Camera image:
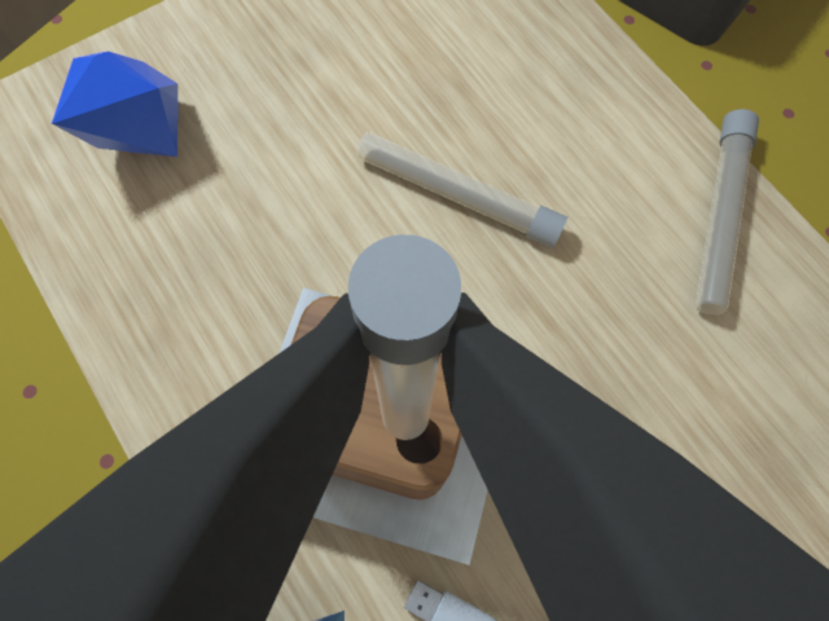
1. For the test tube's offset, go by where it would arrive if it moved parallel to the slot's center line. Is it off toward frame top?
Yes
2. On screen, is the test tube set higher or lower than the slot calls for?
higher
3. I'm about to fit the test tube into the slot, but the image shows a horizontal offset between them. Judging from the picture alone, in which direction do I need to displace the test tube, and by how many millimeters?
Right, 4.4 mm.
